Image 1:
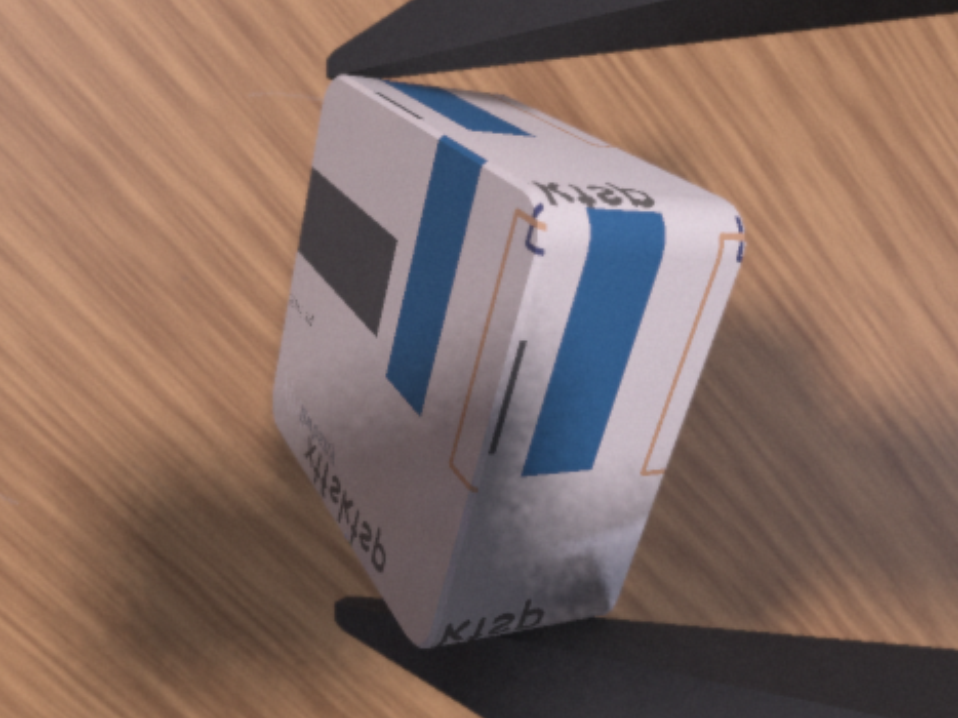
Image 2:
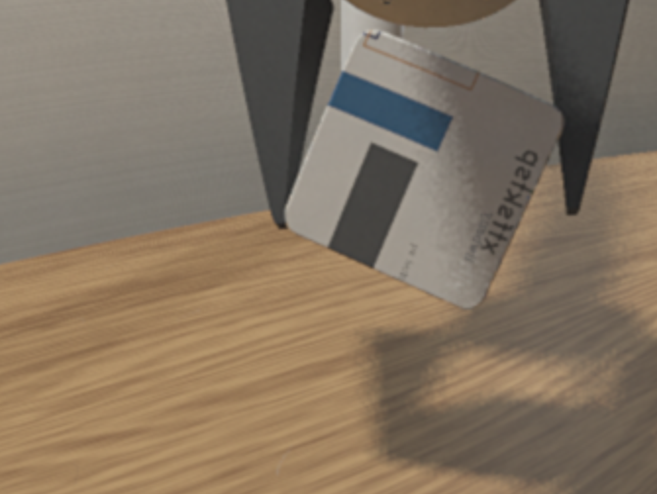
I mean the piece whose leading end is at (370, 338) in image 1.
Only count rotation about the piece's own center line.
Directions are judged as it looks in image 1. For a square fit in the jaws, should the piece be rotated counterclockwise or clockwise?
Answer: Counterclockwise
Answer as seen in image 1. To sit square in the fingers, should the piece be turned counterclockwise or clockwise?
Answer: Counterclockwise
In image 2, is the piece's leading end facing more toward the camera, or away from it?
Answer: Toward
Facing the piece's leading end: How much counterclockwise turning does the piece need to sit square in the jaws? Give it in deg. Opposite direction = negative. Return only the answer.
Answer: 27
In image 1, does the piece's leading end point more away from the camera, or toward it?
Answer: Toward
